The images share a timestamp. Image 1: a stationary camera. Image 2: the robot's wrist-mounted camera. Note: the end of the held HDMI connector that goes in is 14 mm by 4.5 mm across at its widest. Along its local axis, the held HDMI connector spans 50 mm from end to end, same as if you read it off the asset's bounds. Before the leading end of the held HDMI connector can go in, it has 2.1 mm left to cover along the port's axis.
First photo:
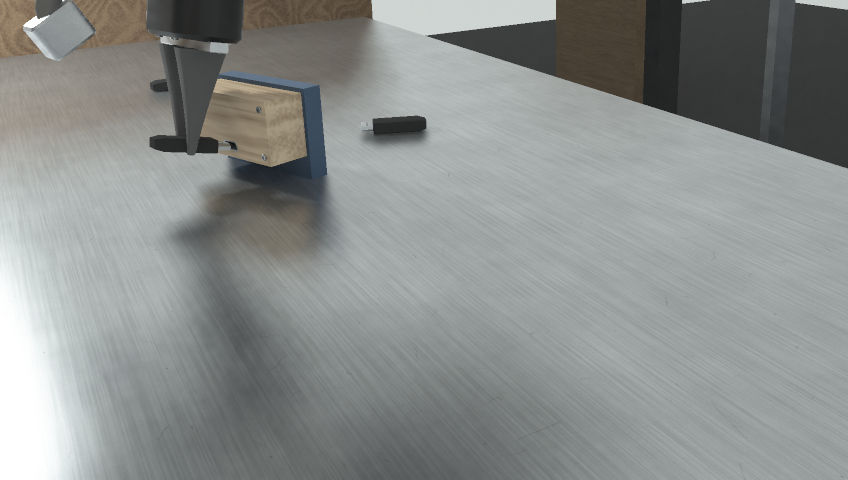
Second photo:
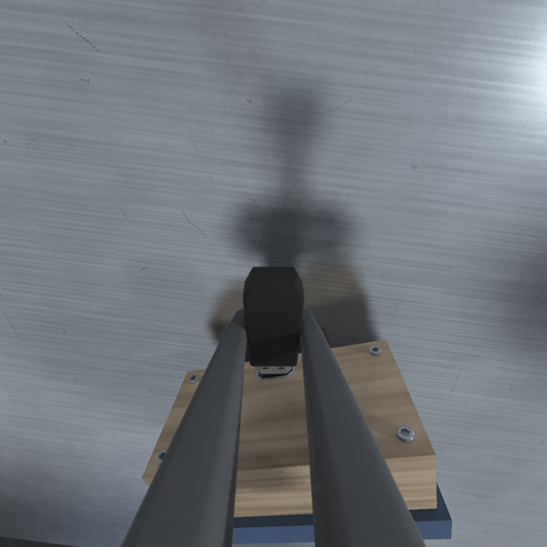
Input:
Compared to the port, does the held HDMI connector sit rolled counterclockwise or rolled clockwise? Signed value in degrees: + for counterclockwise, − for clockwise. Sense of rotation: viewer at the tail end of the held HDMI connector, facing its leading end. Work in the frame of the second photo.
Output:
2
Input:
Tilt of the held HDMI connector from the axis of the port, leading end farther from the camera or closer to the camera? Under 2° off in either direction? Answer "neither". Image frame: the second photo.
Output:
farther
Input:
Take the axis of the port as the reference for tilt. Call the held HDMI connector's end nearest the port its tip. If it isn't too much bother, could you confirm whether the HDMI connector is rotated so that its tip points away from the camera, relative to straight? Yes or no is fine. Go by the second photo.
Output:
Yes
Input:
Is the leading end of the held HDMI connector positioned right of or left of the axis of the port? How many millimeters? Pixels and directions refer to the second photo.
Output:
0 mm
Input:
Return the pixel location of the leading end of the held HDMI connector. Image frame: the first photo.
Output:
[227, 145]
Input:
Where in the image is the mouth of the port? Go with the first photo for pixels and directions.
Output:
[230, 145]
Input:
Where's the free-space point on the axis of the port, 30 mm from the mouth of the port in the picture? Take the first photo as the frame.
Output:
[192, 156]
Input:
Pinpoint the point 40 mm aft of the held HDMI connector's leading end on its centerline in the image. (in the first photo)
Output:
[167, 143]
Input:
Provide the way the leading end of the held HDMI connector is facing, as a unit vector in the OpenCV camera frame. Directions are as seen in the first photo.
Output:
[0.86, -0.01, 0.52]
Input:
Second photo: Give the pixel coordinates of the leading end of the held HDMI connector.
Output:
[273, 368]
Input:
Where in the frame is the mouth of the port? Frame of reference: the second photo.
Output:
[275, 372]
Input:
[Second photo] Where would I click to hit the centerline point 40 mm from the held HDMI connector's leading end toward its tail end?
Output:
[273, 299]
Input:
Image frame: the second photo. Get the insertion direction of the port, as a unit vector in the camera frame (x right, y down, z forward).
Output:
[0.28, 0.85, 0.45]
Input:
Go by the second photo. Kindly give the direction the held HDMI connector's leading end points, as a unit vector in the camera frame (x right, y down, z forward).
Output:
[0.00, 0.75, 0.66]
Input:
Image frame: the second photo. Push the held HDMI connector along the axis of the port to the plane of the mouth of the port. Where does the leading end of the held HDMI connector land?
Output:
[274, 372]
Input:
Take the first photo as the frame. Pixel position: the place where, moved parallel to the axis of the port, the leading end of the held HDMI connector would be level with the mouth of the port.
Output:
[230, 145]
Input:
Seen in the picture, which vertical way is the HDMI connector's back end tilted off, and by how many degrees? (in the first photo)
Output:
Up, 17°
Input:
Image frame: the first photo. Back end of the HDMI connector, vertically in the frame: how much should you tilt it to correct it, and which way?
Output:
17°, down
